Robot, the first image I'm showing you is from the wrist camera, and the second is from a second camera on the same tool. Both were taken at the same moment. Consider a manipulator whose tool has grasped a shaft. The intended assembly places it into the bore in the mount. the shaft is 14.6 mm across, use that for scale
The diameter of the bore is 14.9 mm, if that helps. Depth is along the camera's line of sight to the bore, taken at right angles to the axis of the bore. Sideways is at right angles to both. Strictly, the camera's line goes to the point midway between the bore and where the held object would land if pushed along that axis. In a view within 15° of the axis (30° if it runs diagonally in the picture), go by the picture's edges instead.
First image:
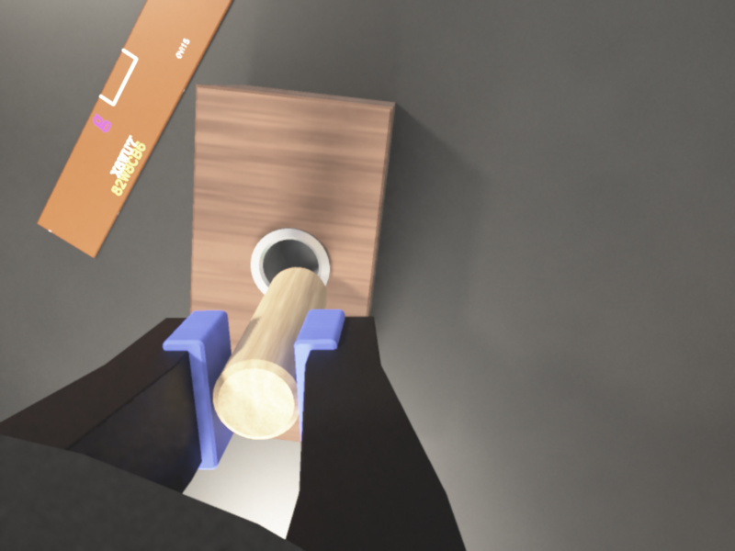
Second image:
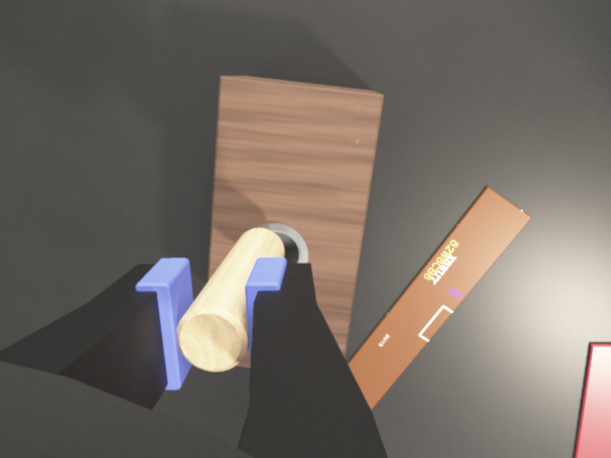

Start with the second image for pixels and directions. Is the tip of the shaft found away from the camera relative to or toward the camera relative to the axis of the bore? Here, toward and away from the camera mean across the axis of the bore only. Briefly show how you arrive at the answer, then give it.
The second image: tip at (261, 250), bore at (275, 255)
The first image: tip at (298, 294), bore at (290, 267)
Let g be the gap along the axis, d the offset away from the second image's camera, and s the offset to the right in the second image
s ≈ -4.8 mm
In the second image it looks 0.0 mm out along the axis: 0.35 g + 0.94 d + 0.04 s = 0.0
In the first image it looks 4.5 mm out along the axis: 0.33 g - 0.92 d + 0.2 s = 4.5
Solving: g = 8.4 mm, d = -2.9 mm
So: Toward
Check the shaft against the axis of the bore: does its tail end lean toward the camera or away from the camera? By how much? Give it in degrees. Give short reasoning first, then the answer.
If it were straight, the shaft would be seen about 21° from end-on
It's seen about 22° from end-on
Its tail end leans 22 - 21 = 1° away from the camera, so its tip points toward the camera
So: 1° away
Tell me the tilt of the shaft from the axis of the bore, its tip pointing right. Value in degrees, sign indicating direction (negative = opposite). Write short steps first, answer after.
Tip at (261, 250)
50 mm back along its center line: (218, 327)
If it were straight, that would be at (227, 327)
The difference has a component of 8.8 px left
At about 4.81 px/mm, that's 8.8 / 4.81 = 1.8 mm
Its tail end leans asin(1.8 / 50) = 2° that way, so its tip points right
So: +2
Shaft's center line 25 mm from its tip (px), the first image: (283, 331)
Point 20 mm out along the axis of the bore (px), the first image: (274, 291)
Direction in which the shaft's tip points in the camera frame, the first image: [0.02, -0.29, 0.96]
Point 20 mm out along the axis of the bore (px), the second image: (267, 278)
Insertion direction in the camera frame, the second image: [0.06, -0.28, 0.96]
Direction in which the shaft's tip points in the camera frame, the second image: [0.10, -0.29, 0.95]
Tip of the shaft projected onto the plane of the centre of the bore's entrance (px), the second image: (264, 241)
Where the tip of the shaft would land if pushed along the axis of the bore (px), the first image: (303, 284)
